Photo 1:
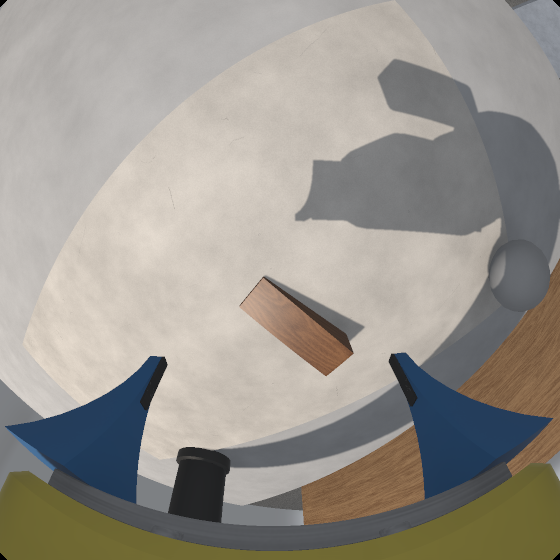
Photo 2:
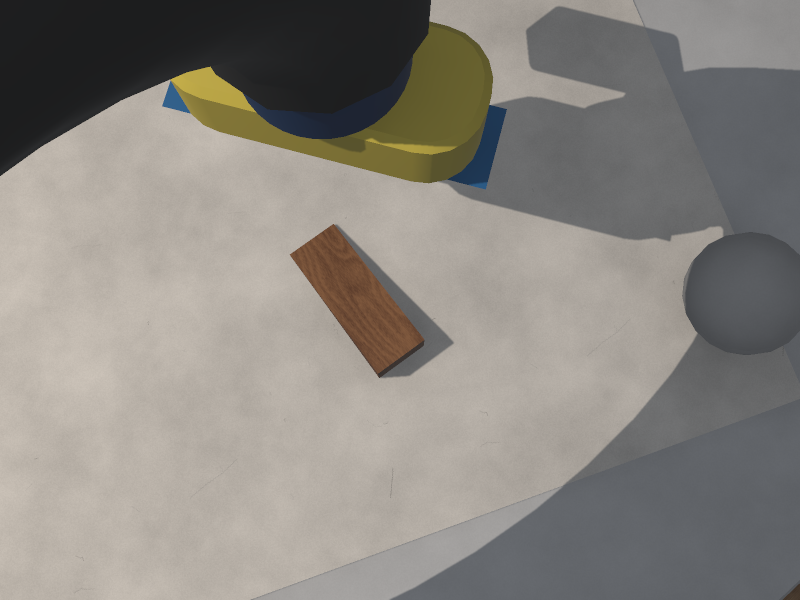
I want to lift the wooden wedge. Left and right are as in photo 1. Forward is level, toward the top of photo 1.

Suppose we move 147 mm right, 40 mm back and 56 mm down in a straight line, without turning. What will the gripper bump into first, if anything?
Nothing
